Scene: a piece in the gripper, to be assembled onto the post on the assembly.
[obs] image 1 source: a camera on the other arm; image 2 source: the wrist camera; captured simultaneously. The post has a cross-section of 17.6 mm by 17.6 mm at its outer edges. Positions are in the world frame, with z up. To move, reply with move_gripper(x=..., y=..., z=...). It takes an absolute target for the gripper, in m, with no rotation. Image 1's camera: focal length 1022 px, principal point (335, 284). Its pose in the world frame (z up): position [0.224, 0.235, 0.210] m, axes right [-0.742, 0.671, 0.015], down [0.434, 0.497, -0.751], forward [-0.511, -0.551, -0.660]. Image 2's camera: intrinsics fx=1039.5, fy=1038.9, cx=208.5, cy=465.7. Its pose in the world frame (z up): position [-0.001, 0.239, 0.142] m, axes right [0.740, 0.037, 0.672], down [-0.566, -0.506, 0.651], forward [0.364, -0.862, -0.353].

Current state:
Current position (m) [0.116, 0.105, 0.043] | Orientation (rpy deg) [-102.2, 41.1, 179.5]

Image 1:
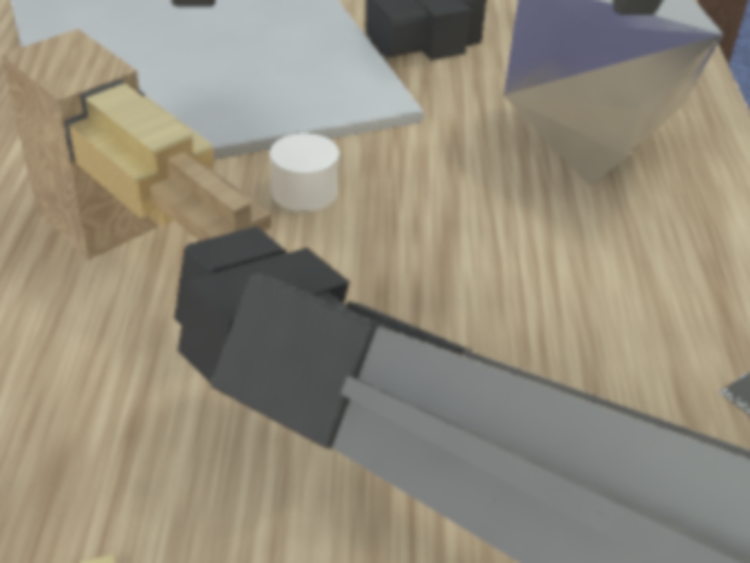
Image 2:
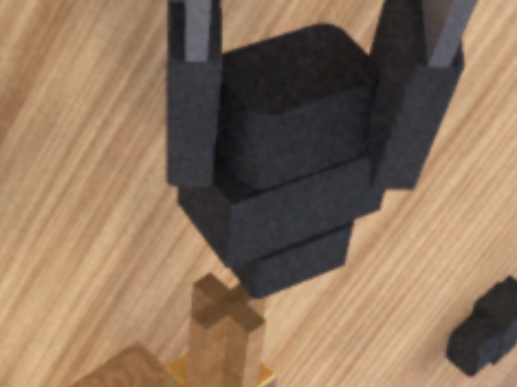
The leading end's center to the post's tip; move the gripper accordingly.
move_gripper(x=0.102, y=0.099, z=0.044)
